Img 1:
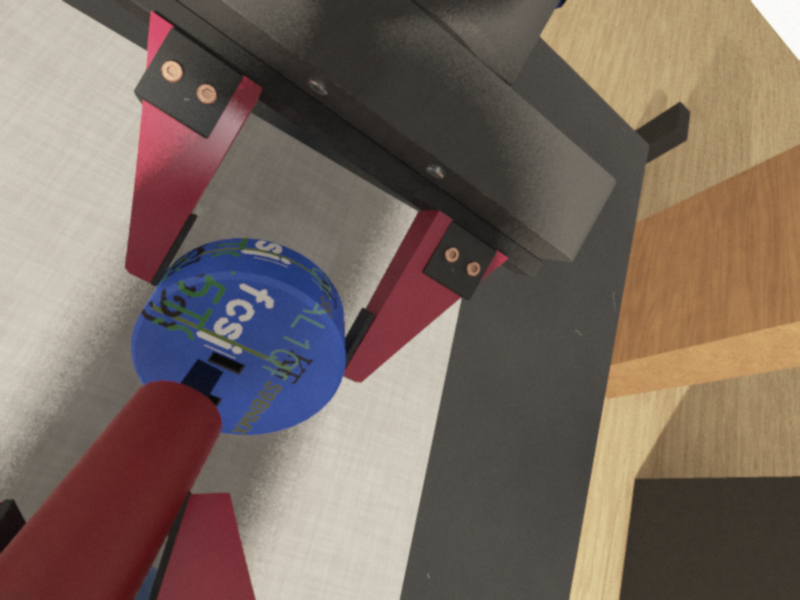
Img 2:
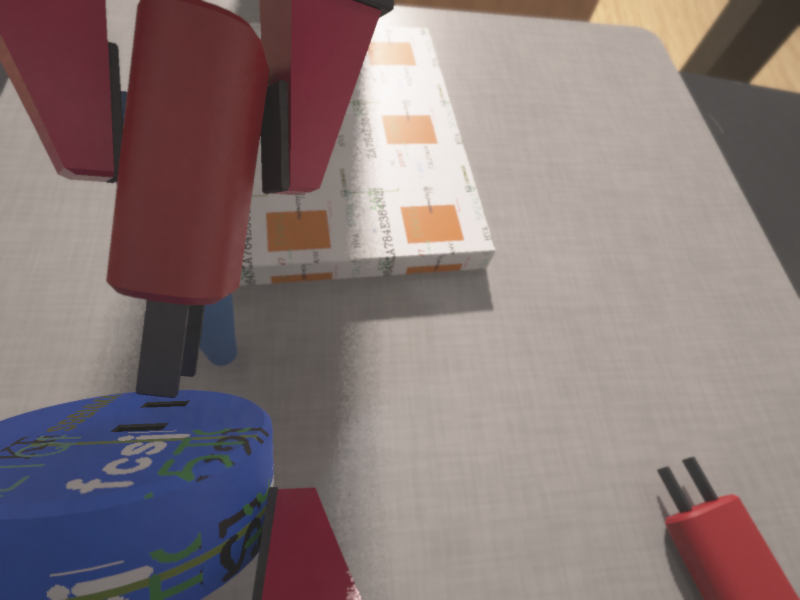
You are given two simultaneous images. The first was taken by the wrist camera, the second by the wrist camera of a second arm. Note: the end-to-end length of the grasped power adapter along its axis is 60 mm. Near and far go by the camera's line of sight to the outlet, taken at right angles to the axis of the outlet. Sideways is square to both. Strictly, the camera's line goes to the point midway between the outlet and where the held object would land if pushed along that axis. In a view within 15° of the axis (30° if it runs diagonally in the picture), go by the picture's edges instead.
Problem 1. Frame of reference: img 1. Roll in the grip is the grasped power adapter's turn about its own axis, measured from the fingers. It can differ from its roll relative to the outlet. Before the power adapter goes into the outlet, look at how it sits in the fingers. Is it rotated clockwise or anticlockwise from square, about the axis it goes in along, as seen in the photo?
It's rotated clockwise from square.

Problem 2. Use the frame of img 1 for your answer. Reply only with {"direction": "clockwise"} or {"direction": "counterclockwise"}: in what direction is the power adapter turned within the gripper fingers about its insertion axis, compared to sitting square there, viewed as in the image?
{"direction": "clockwise"}

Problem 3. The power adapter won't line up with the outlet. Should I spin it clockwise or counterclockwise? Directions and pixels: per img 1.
Spin it 3° clockwise.

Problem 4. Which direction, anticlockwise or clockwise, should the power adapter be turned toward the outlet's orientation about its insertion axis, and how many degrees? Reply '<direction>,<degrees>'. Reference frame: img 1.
clockwise,3

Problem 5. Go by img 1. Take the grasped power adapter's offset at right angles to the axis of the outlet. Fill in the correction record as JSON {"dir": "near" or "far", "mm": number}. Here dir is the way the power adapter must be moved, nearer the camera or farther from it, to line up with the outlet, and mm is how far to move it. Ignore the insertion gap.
{"dir": "far", "mm": 3.1}

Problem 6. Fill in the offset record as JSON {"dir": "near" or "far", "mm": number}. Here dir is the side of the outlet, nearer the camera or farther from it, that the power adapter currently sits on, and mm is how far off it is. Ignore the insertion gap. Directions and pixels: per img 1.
{"dir": "near", "mm": 3.1}

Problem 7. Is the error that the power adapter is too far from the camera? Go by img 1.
No

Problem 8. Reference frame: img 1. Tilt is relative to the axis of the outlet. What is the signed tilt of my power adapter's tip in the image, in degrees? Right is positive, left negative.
9°

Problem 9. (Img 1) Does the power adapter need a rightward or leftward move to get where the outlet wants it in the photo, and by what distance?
Rightward, 3.0 mm

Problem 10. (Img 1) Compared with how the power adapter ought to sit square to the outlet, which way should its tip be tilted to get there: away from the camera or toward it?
Toward it
